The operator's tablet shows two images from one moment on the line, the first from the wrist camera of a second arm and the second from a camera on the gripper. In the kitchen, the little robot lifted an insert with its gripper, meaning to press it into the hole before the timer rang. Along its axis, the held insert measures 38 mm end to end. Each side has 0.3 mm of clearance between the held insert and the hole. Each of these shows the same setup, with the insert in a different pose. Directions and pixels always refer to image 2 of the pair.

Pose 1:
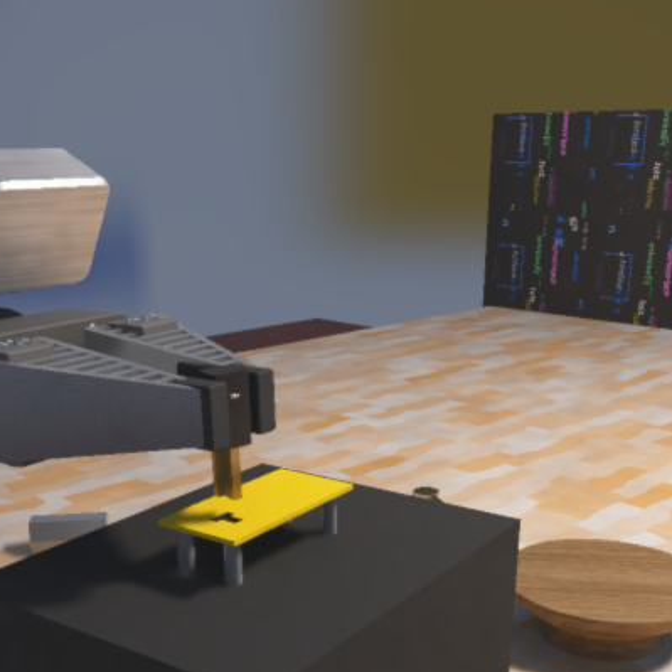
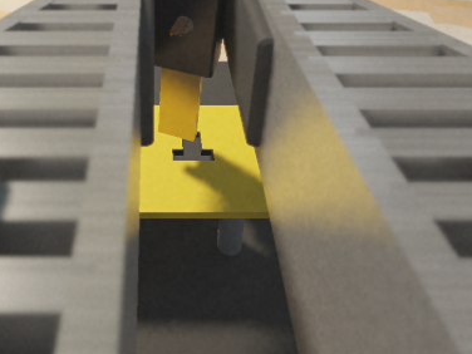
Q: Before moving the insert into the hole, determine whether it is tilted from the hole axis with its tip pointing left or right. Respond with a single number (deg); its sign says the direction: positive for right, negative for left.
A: -2

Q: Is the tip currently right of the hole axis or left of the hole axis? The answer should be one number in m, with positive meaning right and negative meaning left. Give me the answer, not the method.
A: -0.002

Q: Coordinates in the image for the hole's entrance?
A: [192, 145]

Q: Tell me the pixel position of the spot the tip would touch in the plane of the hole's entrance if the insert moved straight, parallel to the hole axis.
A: [180, 148]

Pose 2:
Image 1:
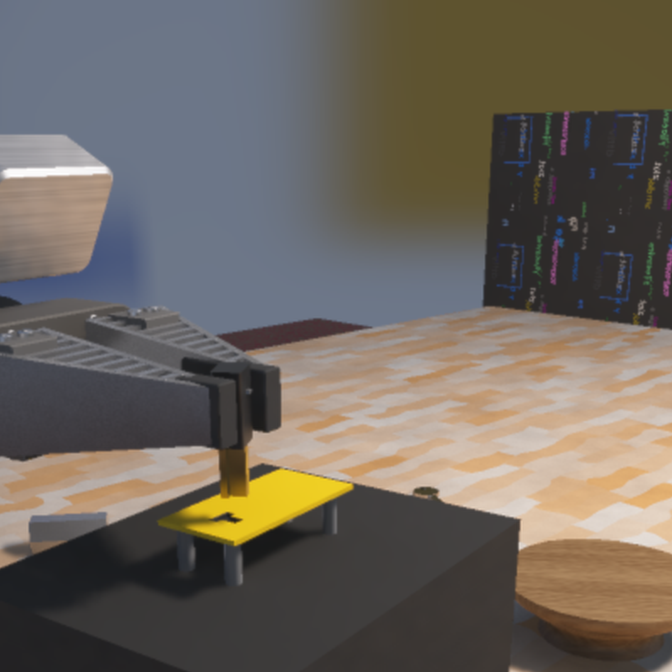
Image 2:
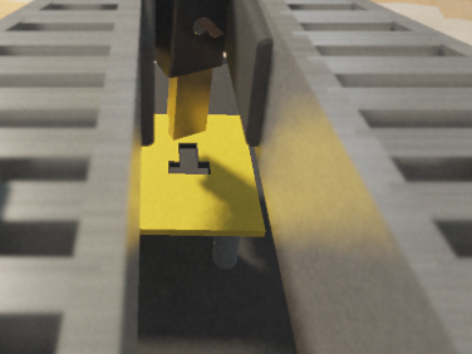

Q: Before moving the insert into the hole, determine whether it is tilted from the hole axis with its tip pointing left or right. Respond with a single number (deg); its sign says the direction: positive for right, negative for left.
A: -2

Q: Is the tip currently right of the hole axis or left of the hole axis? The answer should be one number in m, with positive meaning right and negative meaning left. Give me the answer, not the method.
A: -0.002

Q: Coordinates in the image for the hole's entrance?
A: [188, 157]

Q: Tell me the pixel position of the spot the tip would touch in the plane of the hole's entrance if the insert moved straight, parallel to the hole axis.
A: [180, 150]

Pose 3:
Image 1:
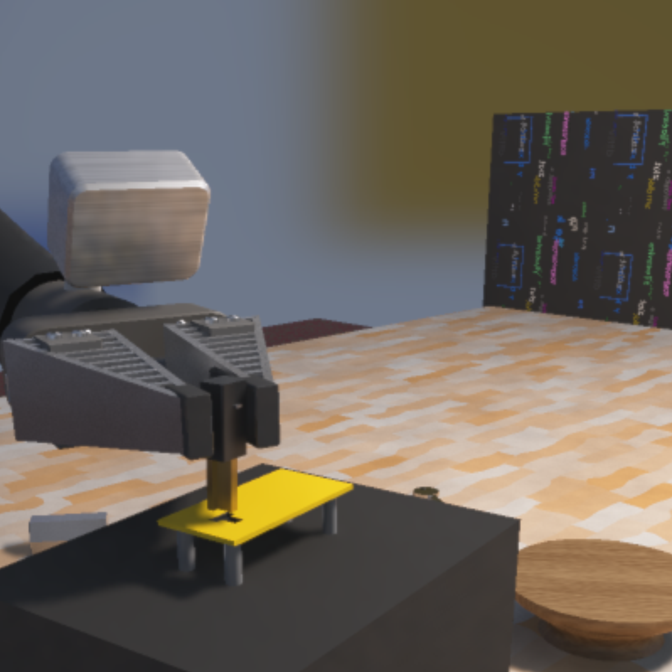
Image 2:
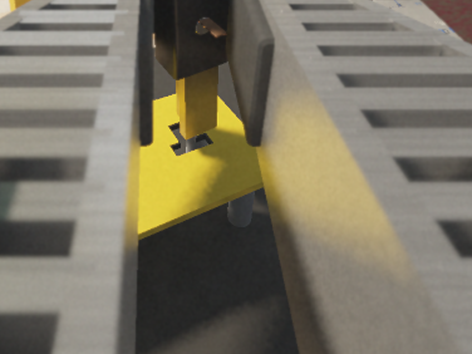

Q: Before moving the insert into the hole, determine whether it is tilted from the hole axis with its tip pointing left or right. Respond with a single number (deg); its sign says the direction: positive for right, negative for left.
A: +2

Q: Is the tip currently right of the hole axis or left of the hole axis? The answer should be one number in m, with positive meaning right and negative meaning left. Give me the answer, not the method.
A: +0.001

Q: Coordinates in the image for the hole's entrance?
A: [185, 135]

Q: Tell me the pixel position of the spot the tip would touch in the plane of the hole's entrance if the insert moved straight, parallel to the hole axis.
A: [191, 134]

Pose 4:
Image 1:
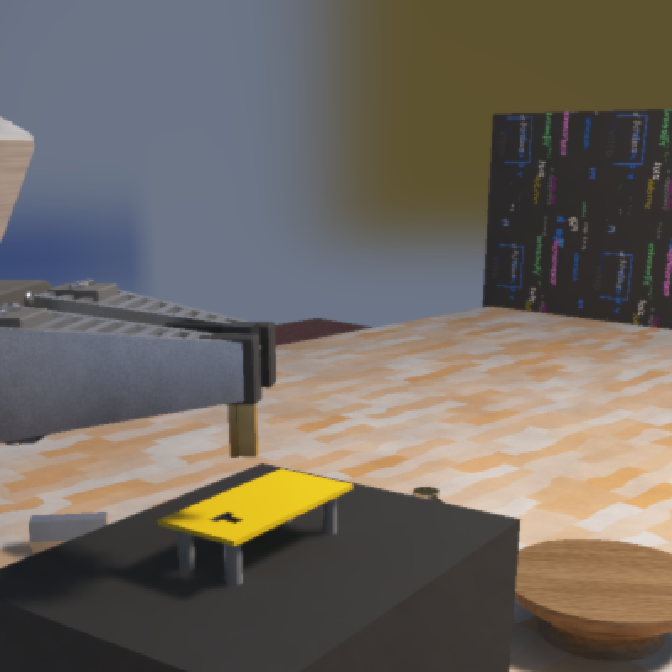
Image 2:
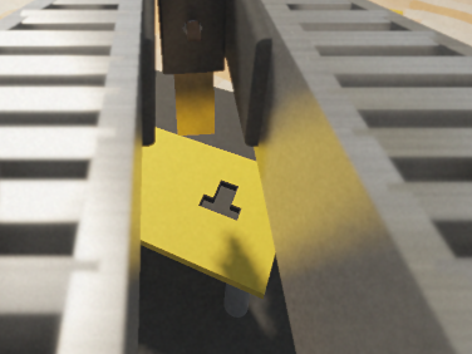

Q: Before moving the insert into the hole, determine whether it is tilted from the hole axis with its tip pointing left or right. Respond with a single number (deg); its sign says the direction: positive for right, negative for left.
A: +4

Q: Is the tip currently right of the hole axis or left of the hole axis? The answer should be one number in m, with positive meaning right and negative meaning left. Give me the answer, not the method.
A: -0.007

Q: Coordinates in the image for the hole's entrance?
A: [223, 197]

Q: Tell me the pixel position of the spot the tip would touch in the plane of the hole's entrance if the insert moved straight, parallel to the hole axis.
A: [191, 182]

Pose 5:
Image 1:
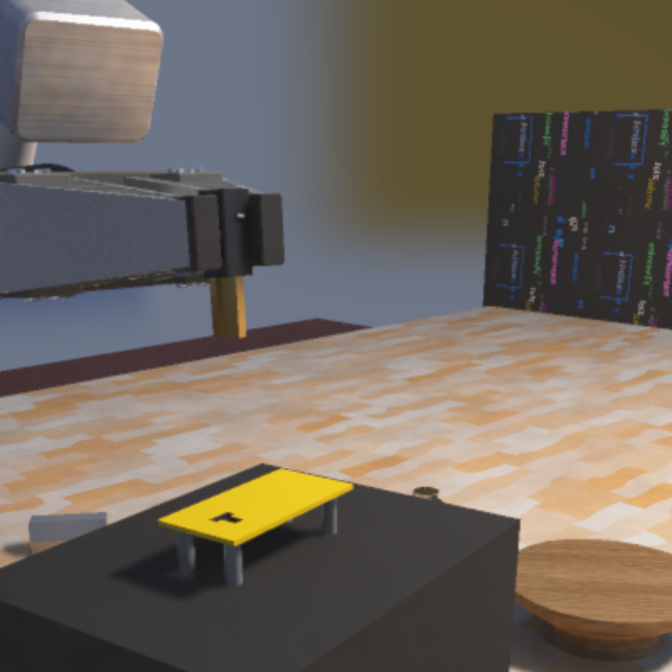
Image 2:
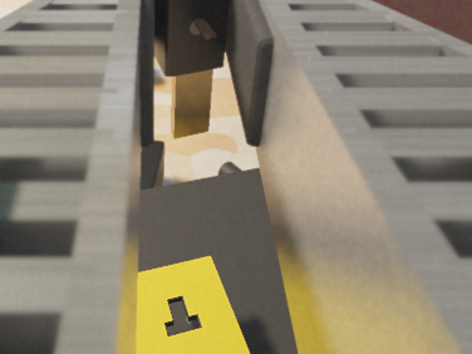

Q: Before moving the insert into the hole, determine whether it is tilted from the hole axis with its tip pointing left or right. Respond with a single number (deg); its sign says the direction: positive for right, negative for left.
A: 0

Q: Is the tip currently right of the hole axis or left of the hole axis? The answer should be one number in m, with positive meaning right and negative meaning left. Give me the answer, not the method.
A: -0.001

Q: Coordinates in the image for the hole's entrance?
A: [179, 314]

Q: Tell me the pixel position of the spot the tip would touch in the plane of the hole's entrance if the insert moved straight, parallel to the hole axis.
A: [176, 296]
